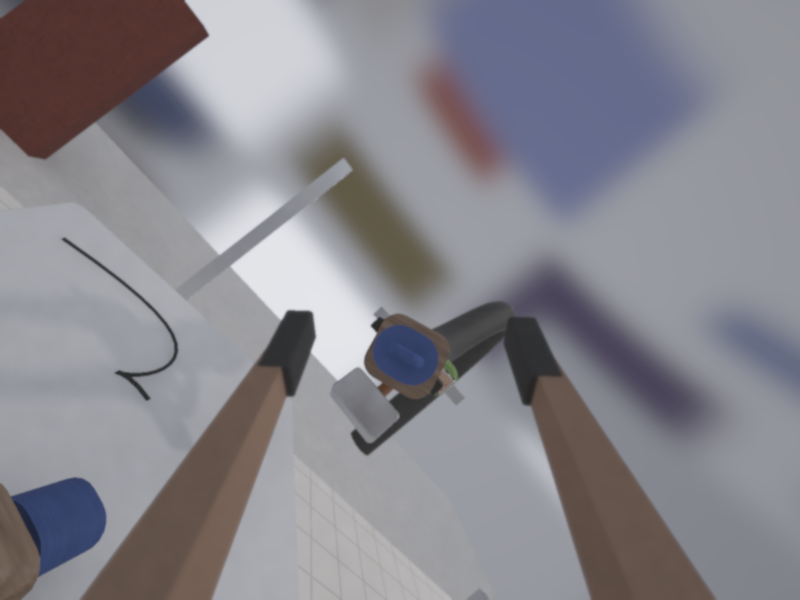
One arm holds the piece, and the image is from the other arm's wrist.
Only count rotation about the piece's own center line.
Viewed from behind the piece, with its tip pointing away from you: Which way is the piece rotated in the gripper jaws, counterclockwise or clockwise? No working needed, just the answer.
Clockwise
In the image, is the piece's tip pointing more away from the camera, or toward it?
Toward
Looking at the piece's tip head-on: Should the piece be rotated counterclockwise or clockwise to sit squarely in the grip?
Clockwise
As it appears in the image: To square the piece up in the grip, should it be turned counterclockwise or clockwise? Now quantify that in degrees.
Clockwise, 19°
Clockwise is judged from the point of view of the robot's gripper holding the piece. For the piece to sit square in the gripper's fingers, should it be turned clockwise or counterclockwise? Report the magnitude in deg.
Counterclockwise, 19°
